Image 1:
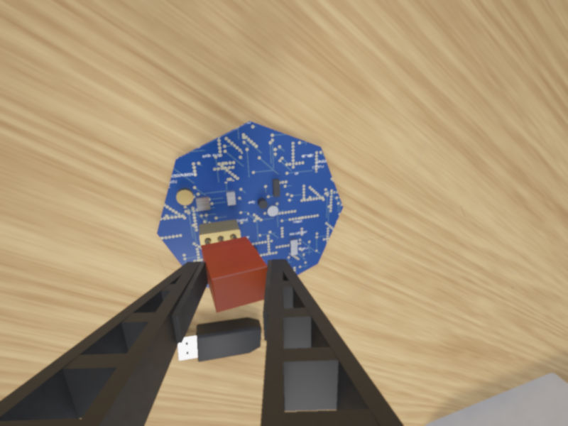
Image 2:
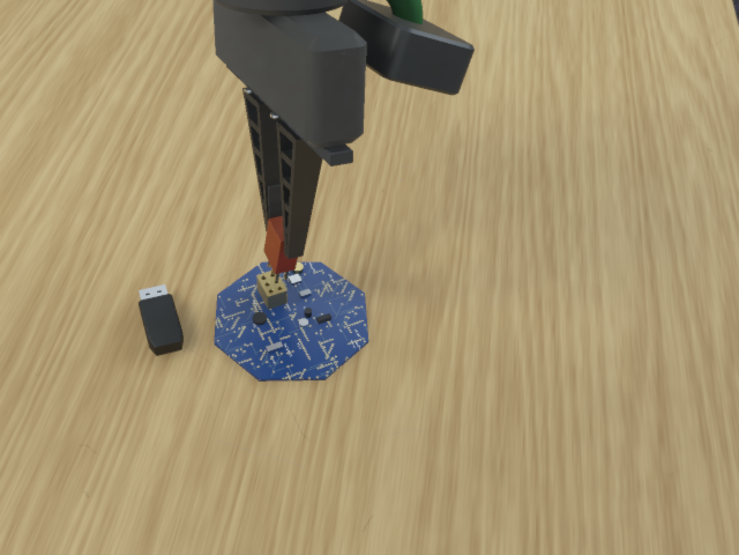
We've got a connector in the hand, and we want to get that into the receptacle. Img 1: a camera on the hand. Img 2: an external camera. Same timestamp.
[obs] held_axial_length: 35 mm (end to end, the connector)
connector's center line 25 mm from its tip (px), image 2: (282, 240)
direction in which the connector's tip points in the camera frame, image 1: [-0.37, -0.29, 0.88]
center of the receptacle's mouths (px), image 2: (271, 282)
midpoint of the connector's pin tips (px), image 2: (277, 272)
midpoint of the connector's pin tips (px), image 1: (221, 244)
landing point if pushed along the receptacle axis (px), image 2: (277, 280)
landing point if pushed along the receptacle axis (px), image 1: (219, 237)

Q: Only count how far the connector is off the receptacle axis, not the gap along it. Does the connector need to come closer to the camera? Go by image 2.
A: Yes.

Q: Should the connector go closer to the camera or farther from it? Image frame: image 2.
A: Closer
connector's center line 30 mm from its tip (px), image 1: (238, 282)
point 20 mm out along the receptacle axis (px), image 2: (271, 256)

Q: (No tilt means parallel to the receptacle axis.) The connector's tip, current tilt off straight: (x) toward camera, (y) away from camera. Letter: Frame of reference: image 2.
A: y

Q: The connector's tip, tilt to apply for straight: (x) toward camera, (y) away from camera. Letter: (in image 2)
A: x

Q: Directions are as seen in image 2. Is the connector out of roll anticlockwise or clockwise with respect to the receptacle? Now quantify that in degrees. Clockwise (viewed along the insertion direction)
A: 0°

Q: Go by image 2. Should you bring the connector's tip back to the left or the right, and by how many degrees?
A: The right, 7°

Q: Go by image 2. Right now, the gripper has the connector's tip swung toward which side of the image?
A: Left
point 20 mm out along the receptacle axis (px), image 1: (226, 271)
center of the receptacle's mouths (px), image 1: (221, 244)
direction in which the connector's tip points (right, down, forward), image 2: [-0.18, 0.64, 0.75]
